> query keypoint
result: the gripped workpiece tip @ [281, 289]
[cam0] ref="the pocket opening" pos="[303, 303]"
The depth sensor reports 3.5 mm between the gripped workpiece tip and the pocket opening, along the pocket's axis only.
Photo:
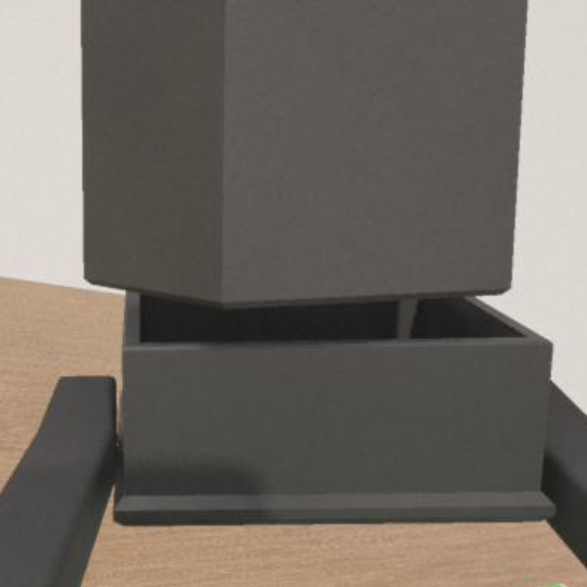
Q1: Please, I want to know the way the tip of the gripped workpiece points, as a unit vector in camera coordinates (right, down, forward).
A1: [0.01, 0.99, 0.17]
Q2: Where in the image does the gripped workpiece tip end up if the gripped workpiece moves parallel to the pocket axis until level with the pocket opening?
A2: [280, 313]
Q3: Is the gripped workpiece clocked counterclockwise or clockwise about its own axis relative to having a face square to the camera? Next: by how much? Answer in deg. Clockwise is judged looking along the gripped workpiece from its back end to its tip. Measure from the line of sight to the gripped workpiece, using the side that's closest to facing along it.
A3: 32° counterclockwise
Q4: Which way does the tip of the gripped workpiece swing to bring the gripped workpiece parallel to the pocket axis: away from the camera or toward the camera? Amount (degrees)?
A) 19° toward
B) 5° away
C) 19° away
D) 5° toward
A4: B
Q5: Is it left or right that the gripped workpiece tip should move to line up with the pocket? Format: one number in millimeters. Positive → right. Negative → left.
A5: 3.3
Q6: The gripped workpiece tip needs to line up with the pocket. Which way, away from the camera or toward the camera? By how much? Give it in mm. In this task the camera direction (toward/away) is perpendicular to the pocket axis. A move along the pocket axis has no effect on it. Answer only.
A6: 7.8 mm away
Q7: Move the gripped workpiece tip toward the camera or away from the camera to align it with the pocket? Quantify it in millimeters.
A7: 7.8 mm away
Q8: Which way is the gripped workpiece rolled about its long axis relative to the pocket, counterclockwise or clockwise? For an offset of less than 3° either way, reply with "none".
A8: Counterclockwise
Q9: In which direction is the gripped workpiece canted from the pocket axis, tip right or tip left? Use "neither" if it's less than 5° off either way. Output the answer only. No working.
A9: neither
